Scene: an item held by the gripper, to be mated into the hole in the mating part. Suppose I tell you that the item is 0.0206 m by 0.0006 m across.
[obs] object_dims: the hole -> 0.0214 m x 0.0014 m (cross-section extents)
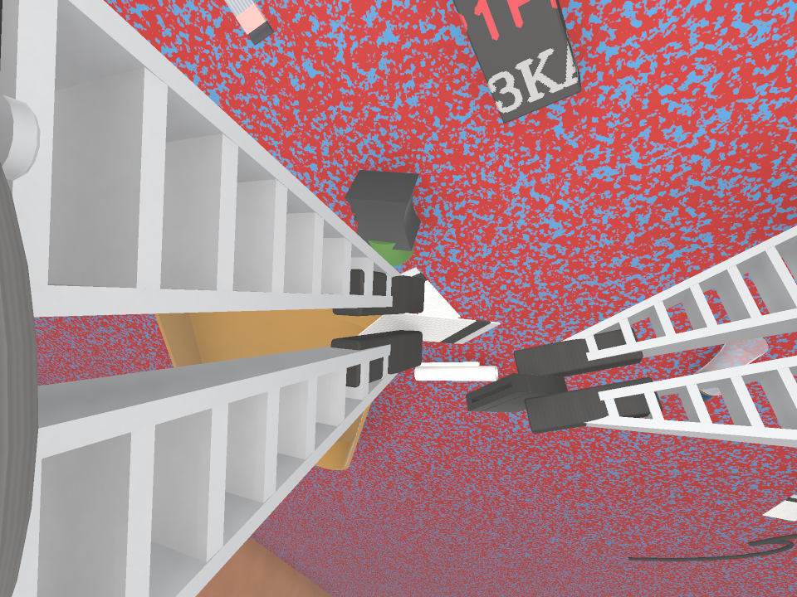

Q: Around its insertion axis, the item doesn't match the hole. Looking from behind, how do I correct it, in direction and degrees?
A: Counter-clockwise by 3°
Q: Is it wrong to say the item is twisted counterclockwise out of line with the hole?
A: Yes
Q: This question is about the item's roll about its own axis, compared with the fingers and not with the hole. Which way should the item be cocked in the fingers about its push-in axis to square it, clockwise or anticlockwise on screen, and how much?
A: clockwise, 25°
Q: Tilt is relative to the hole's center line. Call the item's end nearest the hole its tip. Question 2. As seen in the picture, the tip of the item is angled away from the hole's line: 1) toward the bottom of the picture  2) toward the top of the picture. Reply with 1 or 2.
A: 2
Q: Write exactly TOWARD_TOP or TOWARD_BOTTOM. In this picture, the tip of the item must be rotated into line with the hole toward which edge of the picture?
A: TOWARD_BOTTOM
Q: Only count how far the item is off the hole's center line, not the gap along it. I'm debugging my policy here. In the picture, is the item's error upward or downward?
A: Upward
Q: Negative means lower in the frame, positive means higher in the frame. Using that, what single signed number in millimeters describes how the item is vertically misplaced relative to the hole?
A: +19.8 mm
